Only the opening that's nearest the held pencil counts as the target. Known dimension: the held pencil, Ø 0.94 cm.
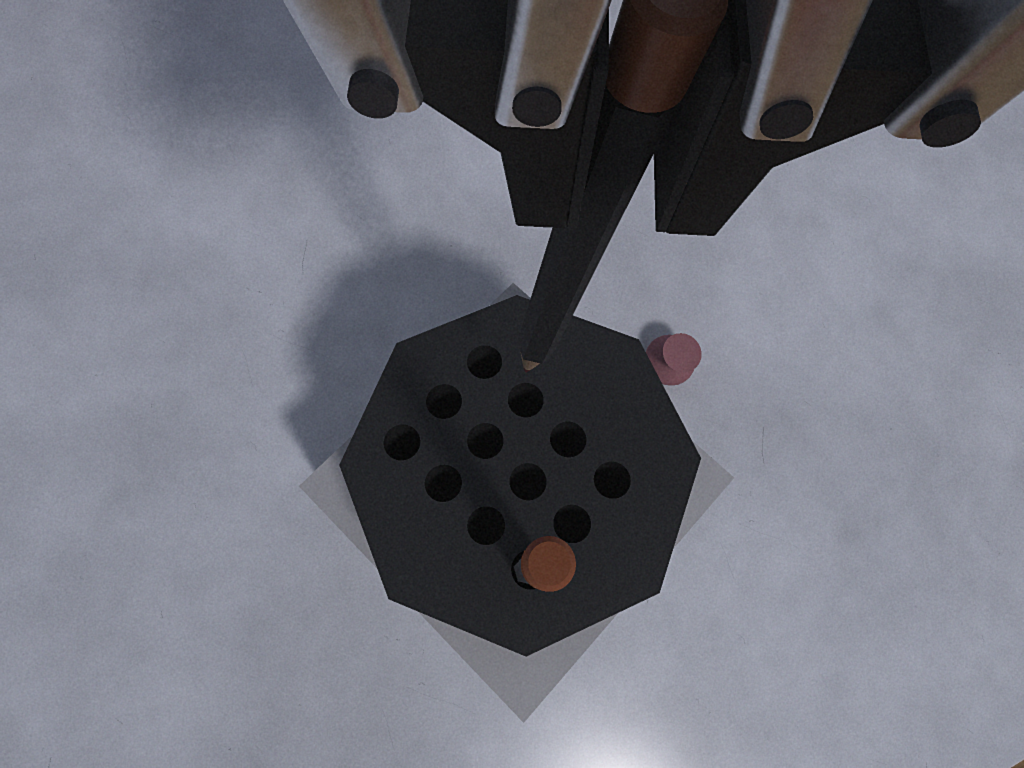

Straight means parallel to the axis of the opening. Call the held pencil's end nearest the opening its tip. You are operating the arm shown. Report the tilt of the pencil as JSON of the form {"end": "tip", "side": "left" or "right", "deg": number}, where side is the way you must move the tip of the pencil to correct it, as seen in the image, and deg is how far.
{"end": "tip", "side": "right", "deg": 5}
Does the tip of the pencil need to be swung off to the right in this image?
Yes.
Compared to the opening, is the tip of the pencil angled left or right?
Left.
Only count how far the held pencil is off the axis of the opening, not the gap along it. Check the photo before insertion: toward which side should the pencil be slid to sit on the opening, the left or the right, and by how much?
The right, 1 mm
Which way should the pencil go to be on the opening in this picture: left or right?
right
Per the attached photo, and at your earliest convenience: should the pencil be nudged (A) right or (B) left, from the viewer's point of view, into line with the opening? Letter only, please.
A
